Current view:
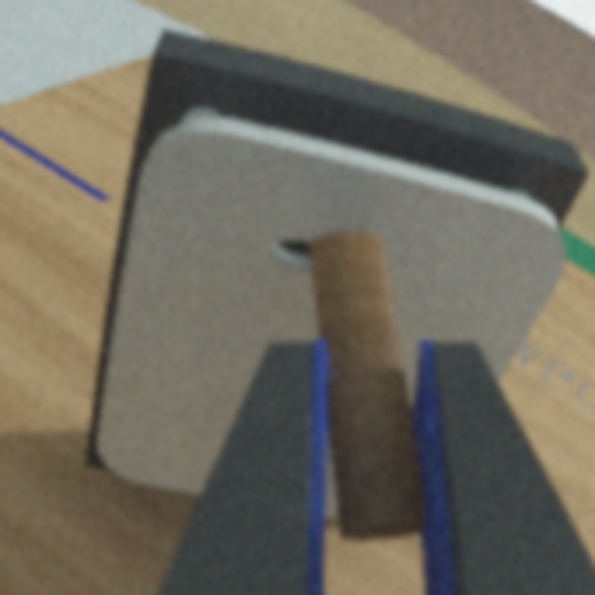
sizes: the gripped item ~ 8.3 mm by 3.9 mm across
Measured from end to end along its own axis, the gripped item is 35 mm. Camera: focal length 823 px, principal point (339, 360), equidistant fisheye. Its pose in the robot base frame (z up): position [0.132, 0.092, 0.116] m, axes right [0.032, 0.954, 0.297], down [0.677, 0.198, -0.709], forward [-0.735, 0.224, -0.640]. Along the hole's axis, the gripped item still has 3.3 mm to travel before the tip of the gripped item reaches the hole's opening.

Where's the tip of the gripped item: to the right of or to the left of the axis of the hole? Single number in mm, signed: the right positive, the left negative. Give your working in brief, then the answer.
Tip at (345, 242), hole at (307, 257)
Gap along the axis ≈ 3.3 mm
Pushed straight in, it lands at (344, 226)
Its miss has a component of 38.1 px to the right
Scale that way ≈ 8.51 px/mm
Offset = 38.1 / 8.51 = 4.5 mm
Answer: 4.5
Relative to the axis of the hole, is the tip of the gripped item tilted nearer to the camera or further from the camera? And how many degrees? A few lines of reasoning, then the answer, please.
If it were straight, the gripped item would be seen about 35° from end-on
It's seen about 48° from end-on
Its back end leans 48 - 35 = 13° further from the camera, so its tip points nearer to the camera
Answer: Nearer, 13°
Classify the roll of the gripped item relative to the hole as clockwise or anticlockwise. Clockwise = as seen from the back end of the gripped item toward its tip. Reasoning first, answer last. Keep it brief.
Across its tip, its midline runs from (309, 245) to (381, 240)
Matched to the hole, that would run from (311, 237) to (379, 247)
So it's rolled about 17° anticlockwise
Answer: Anticlockwise
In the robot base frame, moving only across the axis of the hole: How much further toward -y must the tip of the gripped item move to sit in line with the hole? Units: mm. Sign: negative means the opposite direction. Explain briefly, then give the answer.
Move to the right ≈ -4.5 mm, along [0.00, 0.95, 0.31]
Move further from the camera ≈ 4.1 mm, along [0.00, 0.31, -0.95]
y: -4.5 × 0.95 + 4.1 × 0.31 = -3.0 mm
Answer: 3.0
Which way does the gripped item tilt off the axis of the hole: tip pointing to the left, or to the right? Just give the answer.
Left
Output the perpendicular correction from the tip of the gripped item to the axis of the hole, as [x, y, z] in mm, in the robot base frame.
[0.0, -2.9, -5.3]
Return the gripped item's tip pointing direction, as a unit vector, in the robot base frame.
[-0.97, -0.13, 0.20]
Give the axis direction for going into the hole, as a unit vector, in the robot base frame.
[-1.00, 0.00, 0.00]
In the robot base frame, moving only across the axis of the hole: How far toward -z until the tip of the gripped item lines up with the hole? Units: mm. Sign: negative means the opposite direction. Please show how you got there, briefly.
Move to the right ≈ -4.5 mm, along [0.00, 0.95, 0.31]
Move further from the camera ≈ 4.1 mm, along [0.00, 0.31, -0.95]
z: -4.5 × 0.31 + 4.1 × -0.95 = -5.3 mm
Answer: 5.3
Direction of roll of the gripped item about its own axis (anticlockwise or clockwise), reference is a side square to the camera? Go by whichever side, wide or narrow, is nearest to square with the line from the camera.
Clockwise
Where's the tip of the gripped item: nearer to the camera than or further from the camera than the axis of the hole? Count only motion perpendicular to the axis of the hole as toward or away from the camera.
Nearer
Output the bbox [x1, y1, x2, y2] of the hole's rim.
[271, 239, 343, 273]
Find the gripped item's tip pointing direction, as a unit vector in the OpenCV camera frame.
[-0.10, -0.83, 0.55]
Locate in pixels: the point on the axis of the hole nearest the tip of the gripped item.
(307, 273)
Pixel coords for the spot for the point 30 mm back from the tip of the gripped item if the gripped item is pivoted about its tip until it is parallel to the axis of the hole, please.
(359, 442)
